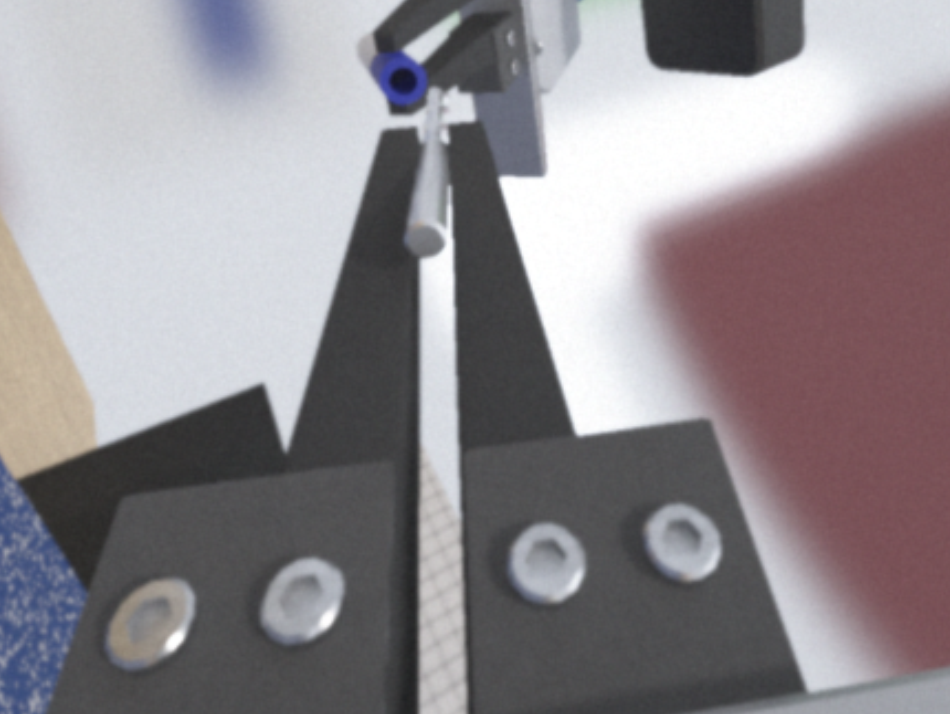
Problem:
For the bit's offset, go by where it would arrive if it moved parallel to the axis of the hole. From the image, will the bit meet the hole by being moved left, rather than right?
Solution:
Yes

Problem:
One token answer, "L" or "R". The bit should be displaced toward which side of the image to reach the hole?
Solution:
L

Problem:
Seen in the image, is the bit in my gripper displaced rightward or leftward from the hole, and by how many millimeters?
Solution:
Rightward, 3.0 mm

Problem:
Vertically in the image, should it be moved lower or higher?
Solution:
Lower

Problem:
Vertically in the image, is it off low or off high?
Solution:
High

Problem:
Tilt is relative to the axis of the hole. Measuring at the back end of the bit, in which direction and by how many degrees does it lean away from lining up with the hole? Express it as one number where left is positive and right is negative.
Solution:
+12°

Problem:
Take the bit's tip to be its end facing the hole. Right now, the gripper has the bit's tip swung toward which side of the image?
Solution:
Right

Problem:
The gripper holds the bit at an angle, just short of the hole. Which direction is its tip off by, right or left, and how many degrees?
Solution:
Right, 12 degrees

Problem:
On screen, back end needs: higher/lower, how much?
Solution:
Higher, 2°

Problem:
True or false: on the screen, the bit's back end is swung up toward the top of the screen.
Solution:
False

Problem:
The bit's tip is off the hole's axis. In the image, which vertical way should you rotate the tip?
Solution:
Down
